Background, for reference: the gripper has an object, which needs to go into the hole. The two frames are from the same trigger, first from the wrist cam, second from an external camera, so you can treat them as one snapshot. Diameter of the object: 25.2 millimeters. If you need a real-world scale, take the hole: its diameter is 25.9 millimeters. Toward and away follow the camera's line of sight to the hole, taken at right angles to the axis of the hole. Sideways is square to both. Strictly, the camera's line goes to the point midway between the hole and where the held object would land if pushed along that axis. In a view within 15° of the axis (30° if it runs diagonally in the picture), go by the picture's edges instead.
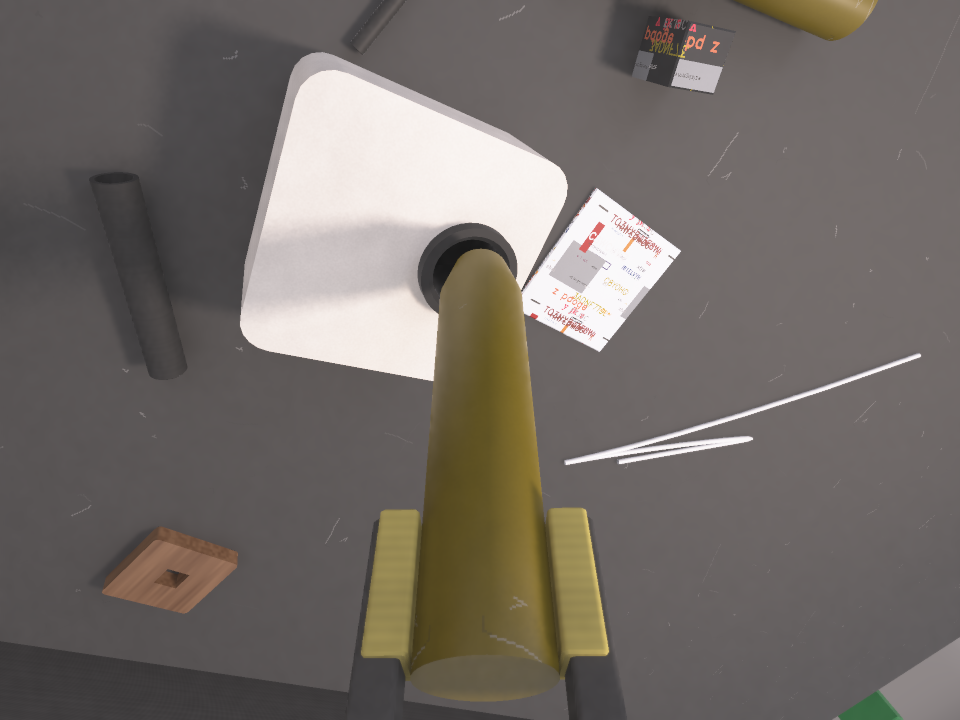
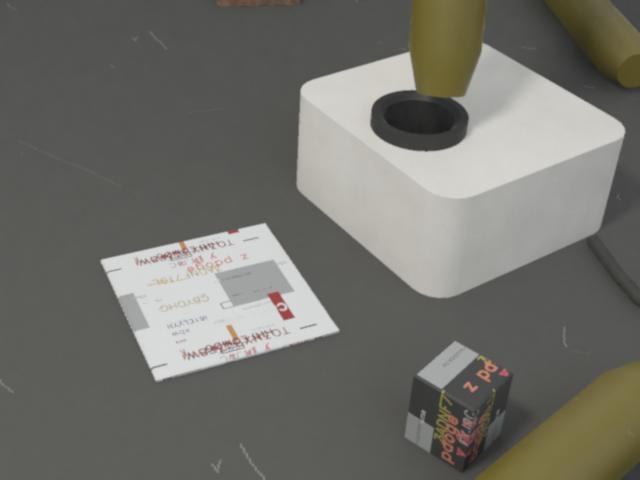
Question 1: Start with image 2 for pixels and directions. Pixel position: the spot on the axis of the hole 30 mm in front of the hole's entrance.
(429, 36)

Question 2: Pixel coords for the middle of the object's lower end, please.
(440, 93)

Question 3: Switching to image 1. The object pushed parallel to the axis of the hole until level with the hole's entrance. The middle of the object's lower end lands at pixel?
(471, 258)

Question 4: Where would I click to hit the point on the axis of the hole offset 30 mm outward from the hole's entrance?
(498, 319)

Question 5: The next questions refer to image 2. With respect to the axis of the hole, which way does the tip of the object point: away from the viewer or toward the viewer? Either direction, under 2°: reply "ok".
toward

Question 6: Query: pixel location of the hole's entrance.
(420, 113)

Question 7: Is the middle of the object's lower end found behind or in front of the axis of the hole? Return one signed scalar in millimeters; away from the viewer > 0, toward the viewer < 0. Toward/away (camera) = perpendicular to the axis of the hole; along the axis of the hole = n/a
-3

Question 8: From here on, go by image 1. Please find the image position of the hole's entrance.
(470, 276)

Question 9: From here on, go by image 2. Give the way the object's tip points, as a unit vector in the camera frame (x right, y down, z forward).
[-0.06, 0.95, 0.30]

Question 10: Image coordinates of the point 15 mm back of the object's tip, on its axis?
(444, 49)

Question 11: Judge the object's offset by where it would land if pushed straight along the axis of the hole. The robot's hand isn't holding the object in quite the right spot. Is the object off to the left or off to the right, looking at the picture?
It's off to the right.

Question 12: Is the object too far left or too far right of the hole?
right

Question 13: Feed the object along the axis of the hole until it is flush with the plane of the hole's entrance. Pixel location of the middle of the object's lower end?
(437, 119)

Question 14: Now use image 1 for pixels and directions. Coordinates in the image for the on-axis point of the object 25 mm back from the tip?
(481, 321)

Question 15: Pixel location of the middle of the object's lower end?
(480, 271)

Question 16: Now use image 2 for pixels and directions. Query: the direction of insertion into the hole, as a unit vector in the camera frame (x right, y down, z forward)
[-0.05, 0.80, 0.60]

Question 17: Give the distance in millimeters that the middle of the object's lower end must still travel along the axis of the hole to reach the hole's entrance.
11 mm
